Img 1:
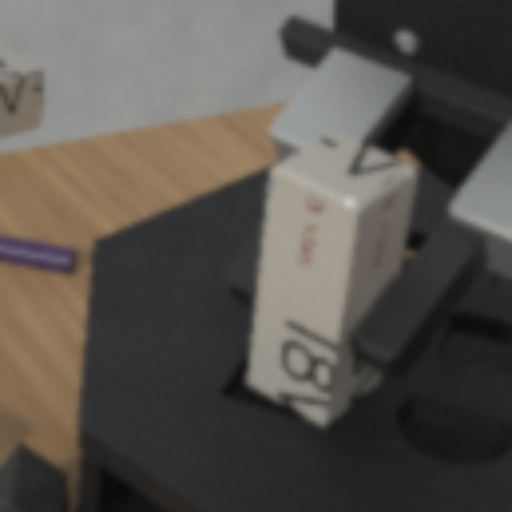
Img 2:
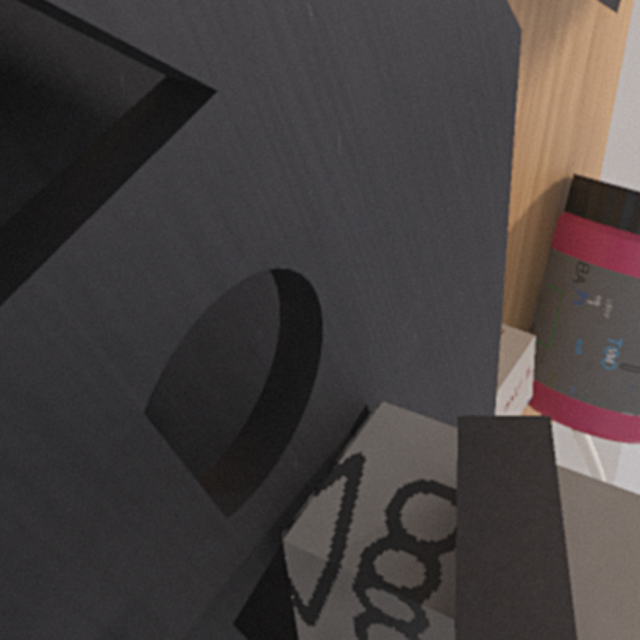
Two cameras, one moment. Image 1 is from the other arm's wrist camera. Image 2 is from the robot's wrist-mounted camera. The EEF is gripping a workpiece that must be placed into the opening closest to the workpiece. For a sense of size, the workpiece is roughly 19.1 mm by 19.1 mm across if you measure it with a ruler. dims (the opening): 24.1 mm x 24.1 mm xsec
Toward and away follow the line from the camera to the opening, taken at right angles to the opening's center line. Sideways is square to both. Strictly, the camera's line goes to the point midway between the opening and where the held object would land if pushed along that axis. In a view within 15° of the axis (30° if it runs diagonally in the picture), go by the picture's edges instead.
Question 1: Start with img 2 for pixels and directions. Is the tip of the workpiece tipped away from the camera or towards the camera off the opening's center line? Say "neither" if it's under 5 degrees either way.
neither
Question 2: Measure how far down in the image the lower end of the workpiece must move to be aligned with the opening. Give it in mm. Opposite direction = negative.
2.4
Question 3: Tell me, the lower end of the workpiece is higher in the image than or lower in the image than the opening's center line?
higher
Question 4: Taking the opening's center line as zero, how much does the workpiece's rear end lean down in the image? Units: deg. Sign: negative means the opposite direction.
-4
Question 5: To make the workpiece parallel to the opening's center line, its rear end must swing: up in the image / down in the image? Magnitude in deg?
down, 4 degrees
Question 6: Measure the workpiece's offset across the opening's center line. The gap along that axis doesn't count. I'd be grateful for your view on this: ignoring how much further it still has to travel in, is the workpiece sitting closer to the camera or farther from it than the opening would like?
closer
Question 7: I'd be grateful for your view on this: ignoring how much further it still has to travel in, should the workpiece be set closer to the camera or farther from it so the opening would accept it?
farther
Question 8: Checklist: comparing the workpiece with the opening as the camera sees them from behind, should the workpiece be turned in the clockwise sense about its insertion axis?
No
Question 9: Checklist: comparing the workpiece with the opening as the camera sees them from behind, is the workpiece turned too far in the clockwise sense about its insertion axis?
Yes
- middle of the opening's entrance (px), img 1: (295, 379)
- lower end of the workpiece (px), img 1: (313, 386)
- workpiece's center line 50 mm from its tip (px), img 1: (344, 171)
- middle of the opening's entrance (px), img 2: (333, 548)
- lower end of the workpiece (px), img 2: (337, 523)
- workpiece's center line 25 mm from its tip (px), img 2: (550, 617)
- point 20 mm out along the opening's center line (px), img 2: (489, 636)
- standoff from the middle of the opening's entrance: 0.9 mm
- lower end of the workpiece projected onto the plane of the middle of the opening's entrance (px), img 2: (331, 520)
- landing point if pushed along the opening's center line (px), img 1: (312, 389)
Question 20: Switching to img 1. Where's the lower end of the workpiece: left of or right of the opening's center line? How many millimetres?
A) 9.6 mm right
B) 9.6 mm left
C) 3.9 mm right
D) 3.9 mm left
C
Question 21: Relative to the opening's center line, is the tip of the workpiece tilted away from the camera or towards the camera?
away
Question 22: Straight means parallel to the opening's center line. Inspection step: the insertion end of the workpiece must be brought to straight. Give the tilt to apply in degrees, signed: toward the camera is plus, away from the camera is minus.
4°
